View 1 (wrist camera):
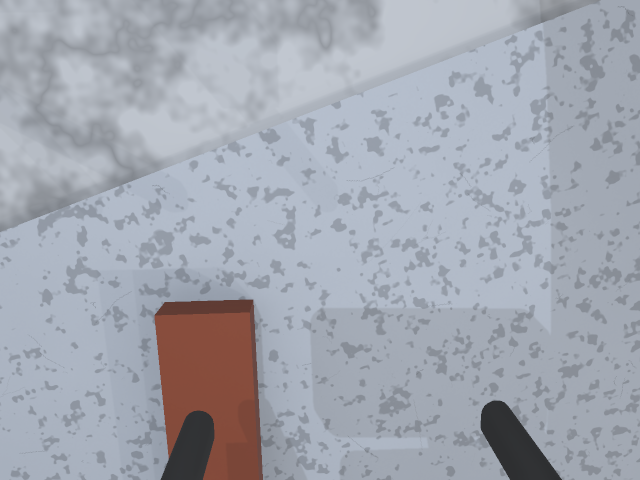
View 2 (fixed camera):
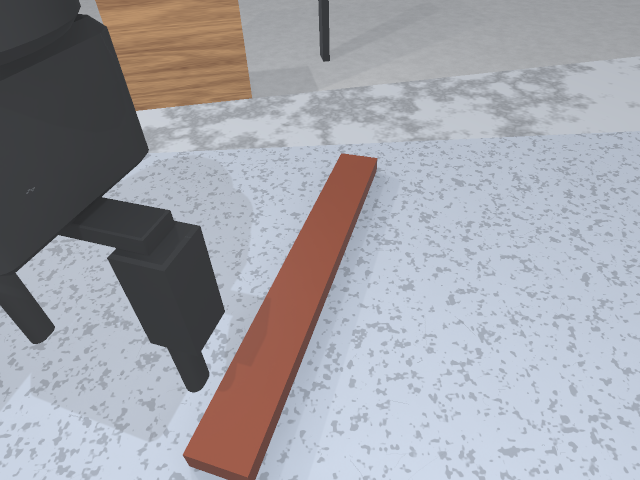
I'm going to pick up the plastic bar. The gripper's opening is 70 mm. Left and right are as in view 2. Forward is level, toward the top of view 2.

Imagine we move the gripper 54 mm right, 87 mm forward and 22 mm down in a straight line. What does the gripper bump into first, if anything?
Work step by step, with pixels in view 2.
Path of the gripper's tip: [117, 357] to [268, 249]
Height above the table: 54 mm to 32 mm
Nothing is in the way.
Answer: Nothing
